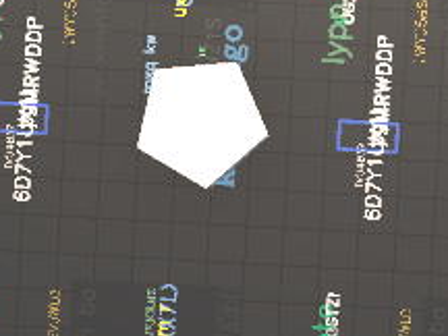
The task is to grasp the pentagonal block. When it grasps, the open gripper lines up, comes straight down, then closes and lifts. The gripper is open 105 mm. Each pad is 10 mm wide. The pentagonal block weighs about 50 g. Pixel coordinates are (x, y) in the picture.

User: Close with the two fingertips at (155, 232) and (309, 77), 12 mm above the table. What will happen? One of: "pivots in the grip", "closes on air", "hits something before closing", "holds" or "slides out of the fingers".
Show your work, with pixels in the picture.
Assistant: Way in: clear.
The fingers overlap it by 11 mm from their tips.
Width at the pads: 44 mm
Once gripped, the pads press on it about 20° from head-on.
Weight: about 50 g
Center of mass: (202, 121), 23 mm horizontally from the middle of where it's gripped
The pads can hold that.
Answer: holds
